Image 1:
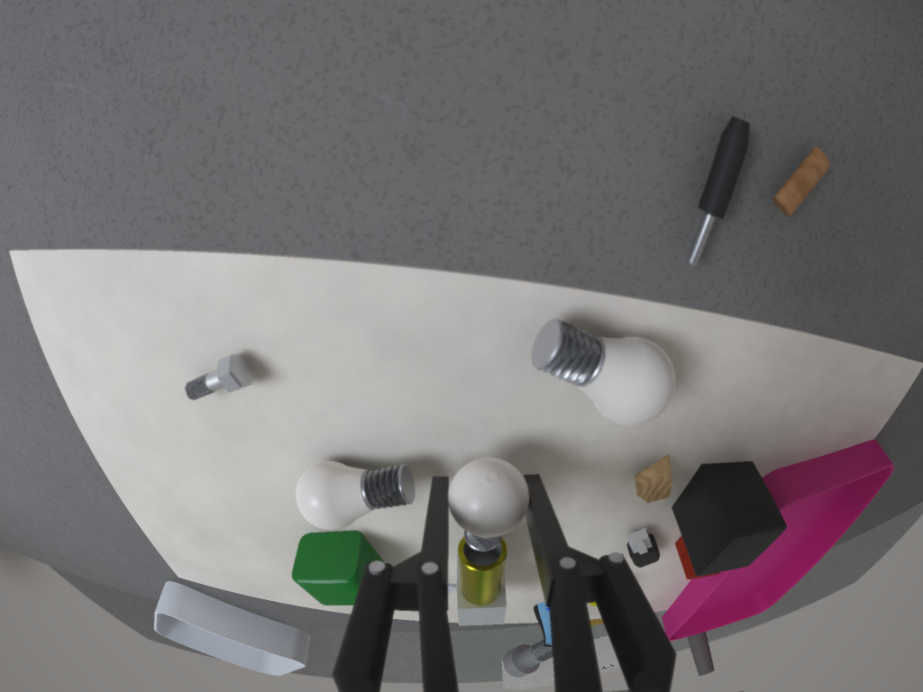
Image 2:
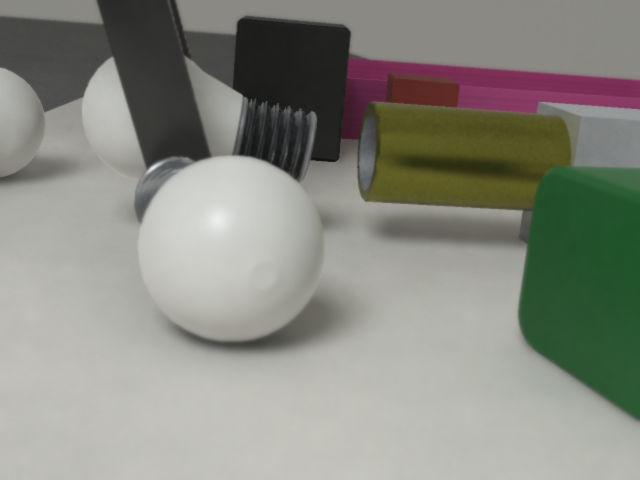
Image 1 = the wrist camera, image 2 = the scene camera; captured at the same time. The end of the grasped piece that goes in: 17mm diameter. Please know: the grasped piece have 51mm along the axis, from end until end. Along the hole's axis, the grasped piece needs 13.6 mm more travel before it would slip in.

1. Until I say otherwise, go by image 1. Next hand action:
Tilt the grasped piece's tail end 3° to the left and 8° further from the camera, pivoting on its leading end. Then slide it straight in.
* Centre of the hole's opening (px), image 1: (482, 549)
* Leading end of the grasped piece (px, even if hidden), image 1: (483, 534)
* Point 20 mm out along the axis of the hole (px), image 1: (483, 527)
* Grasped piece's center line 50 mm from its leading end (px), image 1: (491, 478)
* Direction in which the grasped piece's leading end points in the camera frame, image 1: [0.00, 0.73, 0.68]
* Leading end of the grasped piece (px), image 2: (308, 147)
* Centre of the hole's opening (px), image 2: (367, 151)
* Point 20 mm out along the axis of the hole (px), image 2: (280, 146)
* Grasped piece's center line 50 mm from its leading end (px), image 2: (86, 101)
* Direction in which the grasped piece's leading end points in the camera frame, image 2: [0.97, 0.19, 0.16]
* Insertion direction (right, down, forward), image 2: [0.99, 0.05, 0.16]
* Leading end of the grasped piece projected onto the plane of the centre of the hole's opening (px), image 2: (367, 151)
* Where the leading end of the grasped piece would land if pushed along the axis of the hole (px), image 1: (482, 549)
